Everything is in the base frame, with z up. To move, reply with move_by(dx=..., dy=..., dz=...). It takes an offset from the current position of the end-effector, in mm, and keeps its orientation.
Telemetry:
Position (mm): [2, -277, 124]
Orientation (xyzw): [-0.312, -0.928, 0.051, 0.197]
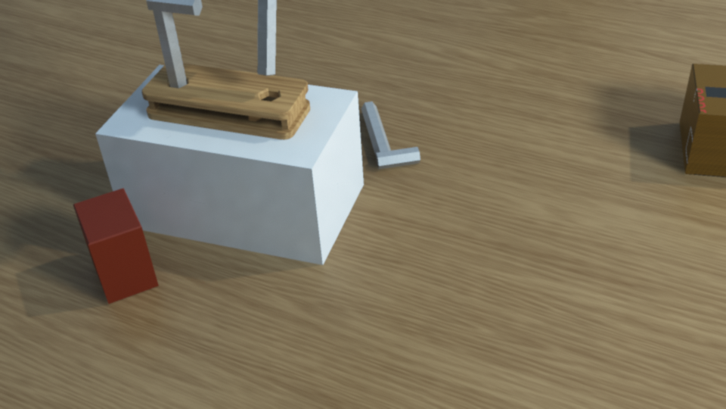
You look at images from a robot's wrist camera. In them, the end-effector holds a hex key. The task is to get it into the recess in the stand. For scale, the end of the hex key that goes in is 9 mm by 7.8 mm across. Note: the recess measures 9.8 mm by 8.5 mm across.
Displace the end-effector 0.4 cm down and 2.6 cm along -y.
move_by(dx=0, dy=-26, dz=-4)

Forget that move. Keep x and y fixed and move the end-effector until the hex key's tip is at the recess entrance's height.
move_by(dx=0, dy=0, dz=-11)

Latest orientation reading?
[-0.312, -0.928, 0.051, 0.197]
